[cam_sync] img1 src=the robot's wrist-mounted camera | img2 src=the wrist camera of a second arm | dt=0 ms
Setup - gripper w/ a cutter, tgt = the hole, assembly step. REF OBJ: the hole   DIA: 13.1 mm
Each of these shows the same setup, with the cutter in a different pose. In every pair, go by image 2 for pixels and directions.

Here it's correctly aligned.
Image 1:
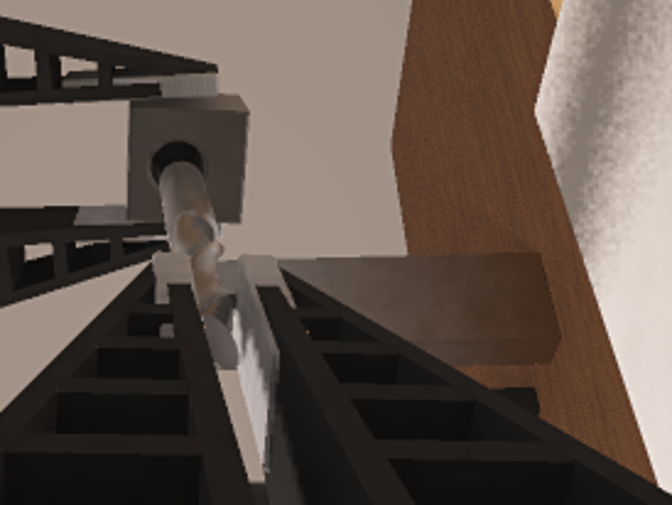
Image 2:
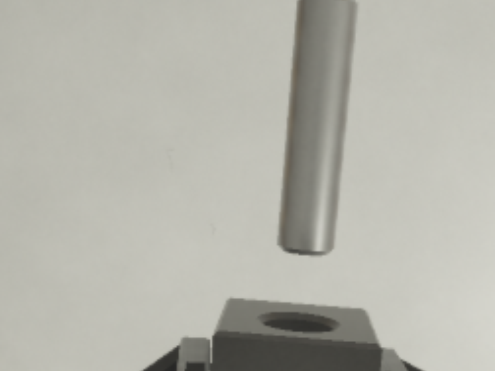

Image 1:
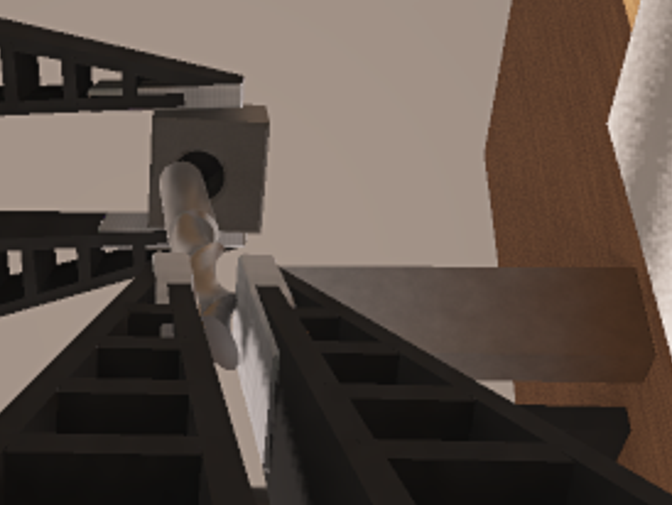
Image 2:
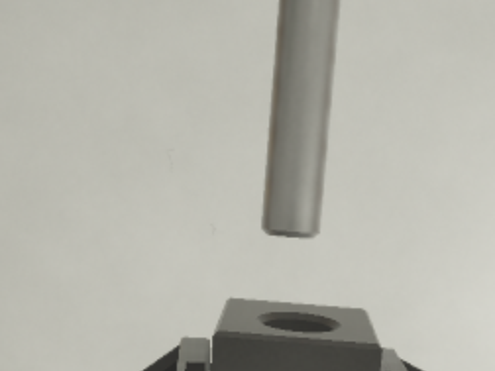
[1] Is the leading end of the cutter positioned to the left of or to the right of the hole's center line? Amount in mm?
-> Left, 3 mm
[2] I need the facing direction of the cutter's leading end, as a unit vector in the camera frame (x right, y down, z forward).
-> [-0.08, 0.98, 0.16]

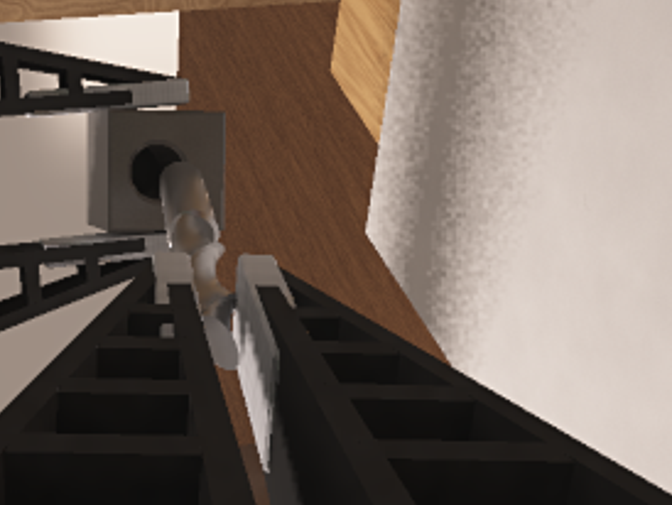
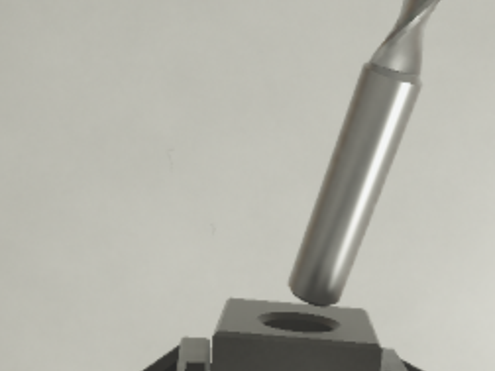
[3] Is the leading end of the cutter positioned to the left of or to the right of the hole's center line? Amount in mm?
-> Right, 2 mm
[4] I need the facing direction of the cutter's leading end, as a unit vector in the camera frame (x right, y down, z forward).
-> [-0.28, 0.84, 0.46]

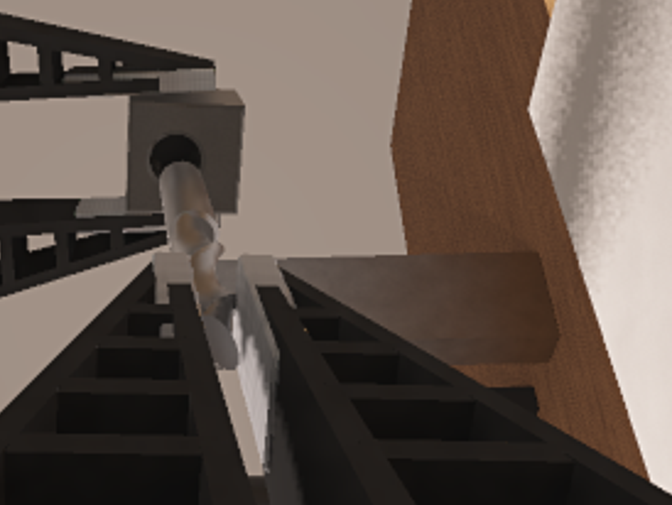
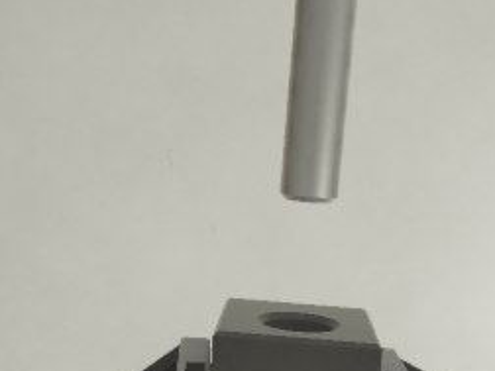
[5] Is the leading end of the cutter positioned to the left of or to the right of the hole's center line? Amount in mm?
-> 0 mm
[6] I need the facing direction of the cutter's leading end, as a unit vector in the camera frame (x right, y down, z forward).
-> [-0.07, 0.96, 0.25]

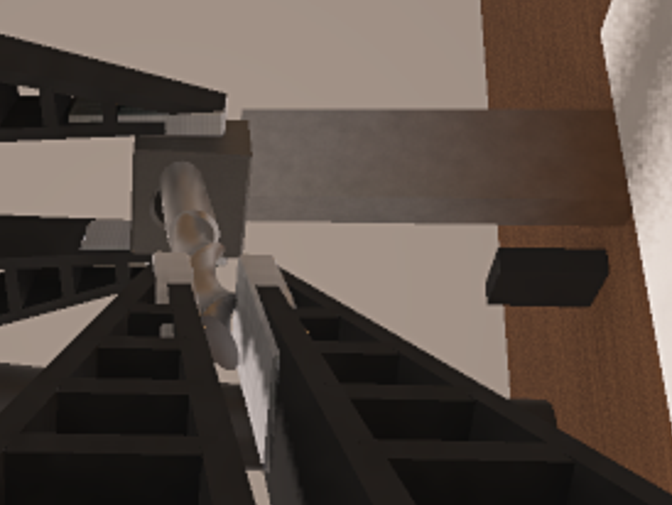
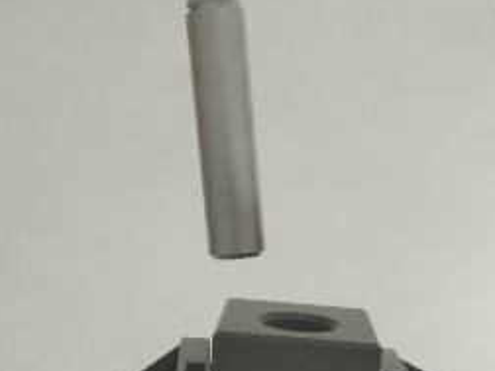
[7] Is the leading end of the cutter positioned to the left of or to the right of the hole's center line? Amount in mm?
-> Left, 12 mm
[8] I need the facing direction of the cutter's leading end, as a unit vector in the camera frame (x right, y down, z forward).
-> [0.09, 0.98, 0.18]
